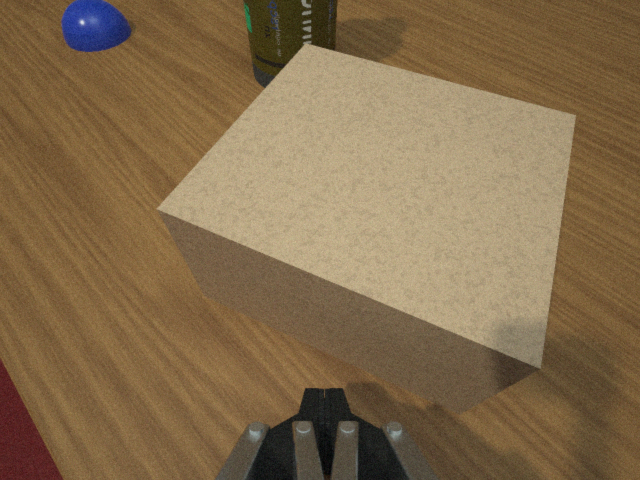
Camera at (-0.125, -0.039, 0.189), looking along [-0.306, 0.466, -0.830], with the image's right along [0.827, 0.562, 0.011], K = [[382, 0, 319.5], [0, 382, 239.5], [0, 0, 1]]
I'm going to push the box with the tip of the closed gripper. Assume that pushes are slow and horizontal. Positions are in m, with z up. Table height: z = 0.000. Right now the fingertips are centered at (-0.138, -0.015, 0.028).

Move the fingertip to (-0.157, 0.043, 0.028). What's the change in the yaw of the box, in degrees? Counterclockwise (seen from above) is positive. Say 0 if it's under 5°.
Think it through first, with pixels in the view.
The push goes from (323, 411) to (357, 279).
In the view, it goes mostly up.
The center of mass is at (375, 212). Projected to the push's height, it's at (373, 224).
The push's line passes through the center of mass.
Pushing up, through the center of mass, slides it with almost no turn.
Answer: 0
